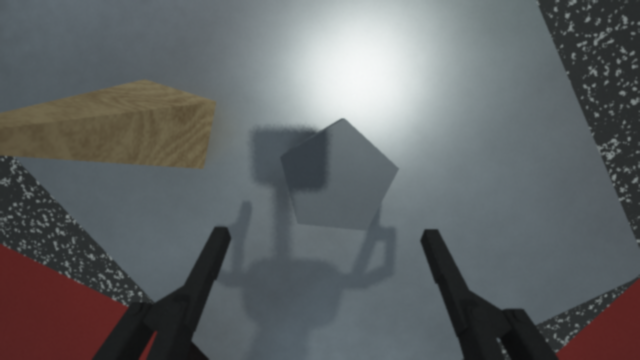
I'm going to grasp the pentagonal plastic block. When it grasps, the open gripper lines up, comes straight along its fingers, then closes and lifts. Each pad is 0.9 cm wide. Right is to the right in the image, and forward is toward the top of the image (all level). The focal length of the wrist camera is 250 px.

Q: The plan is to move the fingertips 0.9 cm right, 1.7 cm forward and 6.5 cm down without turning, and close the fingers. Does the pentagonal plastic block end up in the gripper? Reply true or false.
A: true
